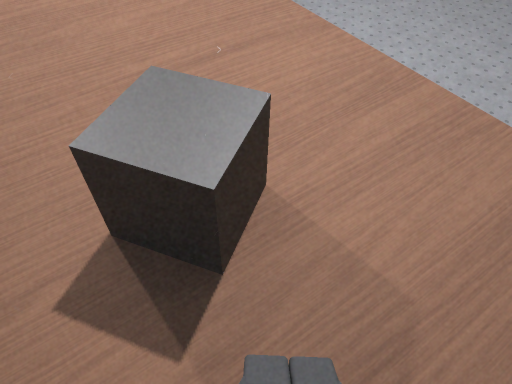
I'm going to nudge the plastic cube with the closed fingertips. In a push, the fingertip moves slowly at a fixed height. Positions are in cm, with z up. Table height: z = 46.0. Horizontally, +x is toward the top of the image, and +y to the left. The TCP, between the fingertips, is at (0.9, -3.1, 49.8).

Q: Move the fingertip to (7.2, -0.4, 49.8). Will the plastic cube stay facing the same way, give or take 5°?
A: Yes.

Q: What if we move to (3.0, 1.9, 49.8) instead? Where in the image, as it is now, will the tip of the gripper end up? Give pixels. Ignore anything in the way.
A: (96, 287)

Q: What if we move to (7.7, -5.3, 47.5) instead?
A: (329, 206)

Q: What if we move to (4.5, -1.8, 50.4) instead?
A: (238, 231)

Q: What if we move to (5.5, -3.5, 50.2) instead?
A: (294, 206)

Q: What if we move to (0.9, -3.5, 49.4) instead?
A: (303, 377)
